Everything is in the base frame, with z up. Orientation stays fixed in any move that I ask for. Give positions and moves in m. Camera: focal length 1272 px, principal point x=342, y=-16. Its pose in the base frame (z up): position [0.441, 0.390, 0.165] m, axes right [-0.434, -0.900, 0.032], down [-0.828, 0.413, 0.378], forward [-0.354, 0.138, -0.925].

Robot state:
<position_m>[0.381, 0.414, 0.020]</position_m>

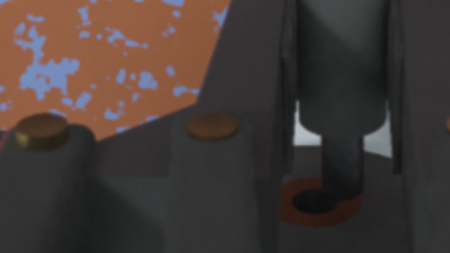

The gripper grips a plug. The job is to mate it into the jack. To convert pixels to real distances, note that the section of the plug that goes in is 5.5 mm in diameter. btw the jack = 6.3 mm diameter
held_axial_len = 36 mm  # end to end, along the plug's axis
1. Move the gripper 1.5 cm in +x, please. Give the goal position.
[0.396, 0.414, 0.020]
